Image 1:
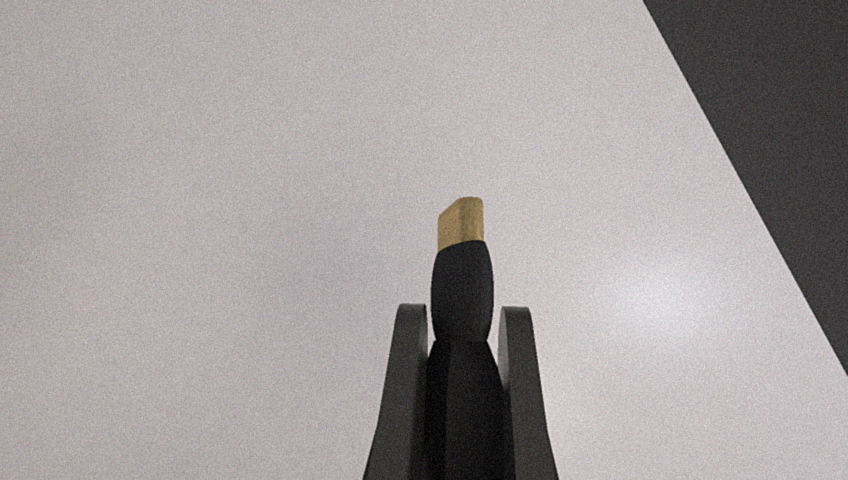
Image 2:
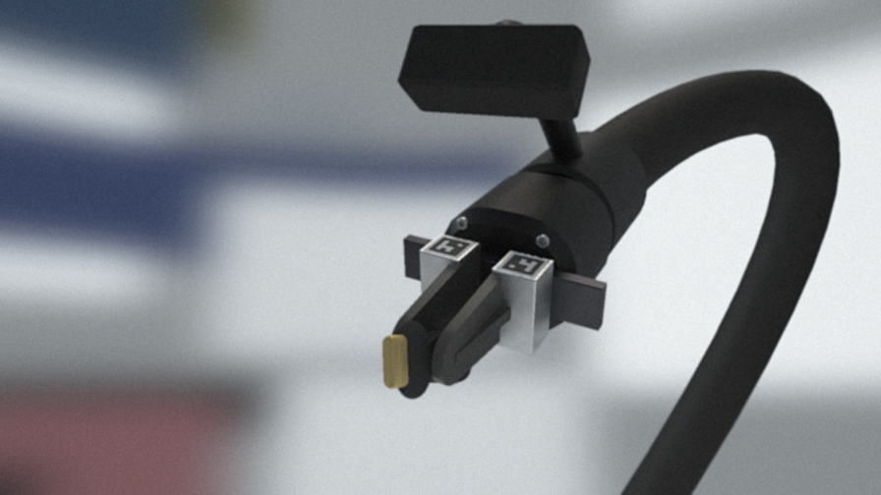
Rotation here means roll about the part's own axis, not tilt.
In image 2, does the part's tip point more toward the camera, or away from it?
toward
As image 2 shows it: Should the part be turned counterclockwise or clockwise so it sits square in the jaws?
clockwise
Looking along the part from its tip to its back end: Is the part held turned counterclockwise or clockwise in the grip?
counterclockwise
